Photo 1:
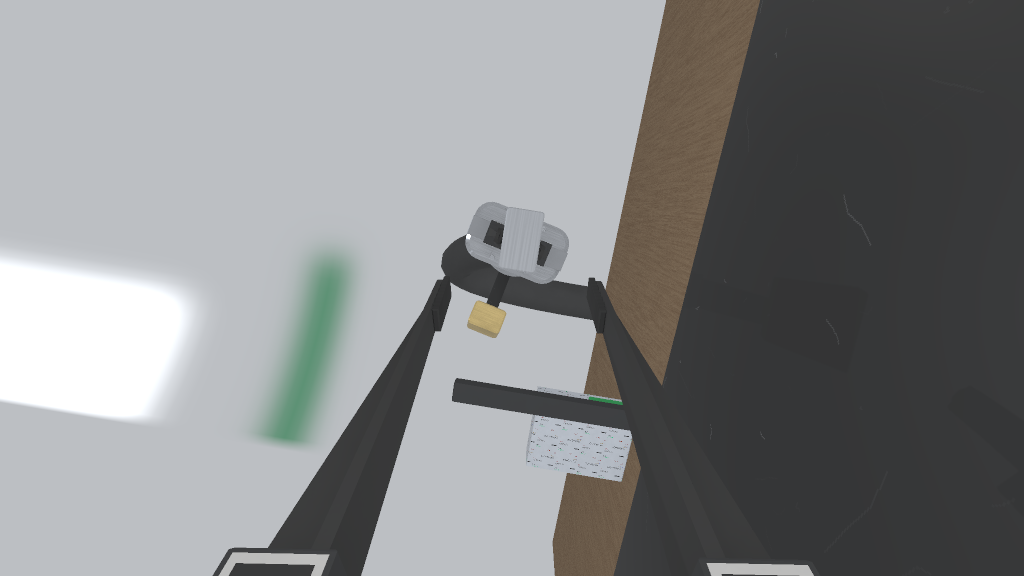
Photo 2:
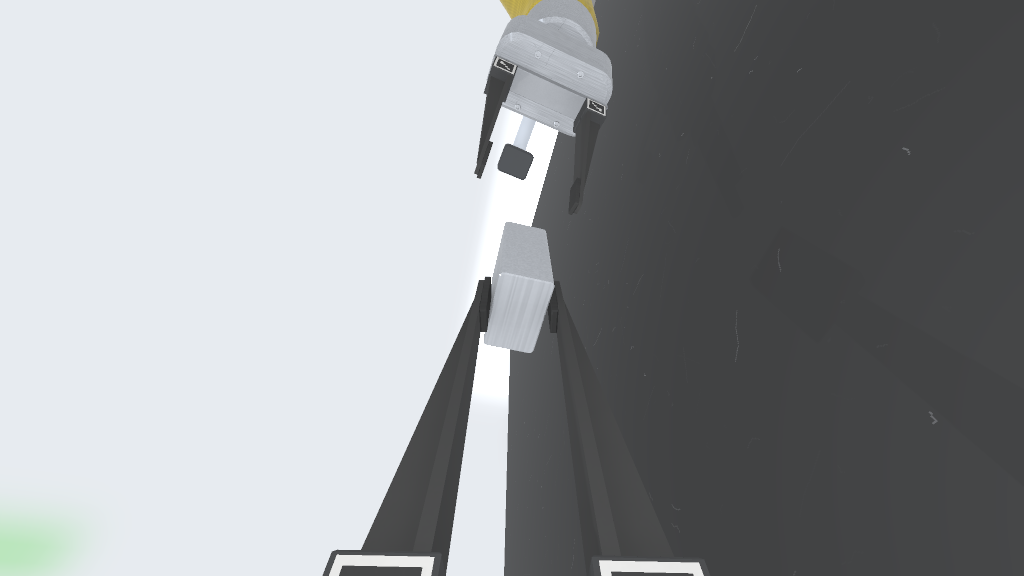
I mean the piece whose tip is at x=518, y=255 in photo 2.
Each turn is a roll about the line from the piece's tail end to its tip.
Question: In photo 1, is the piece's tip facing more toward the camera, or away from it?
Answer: toward
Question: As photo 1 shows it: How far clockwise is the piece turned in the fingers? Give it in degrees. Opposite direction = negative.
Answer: -13
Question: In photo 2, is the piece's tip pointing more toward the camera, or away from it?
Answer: away
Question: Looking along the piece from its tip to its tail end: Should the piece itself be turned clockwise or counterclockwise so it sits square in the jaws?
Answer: clockwise
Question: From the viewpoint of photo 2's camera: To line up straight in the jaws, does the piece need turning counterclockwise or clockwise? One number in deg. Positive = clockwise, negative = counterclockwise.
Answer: -13
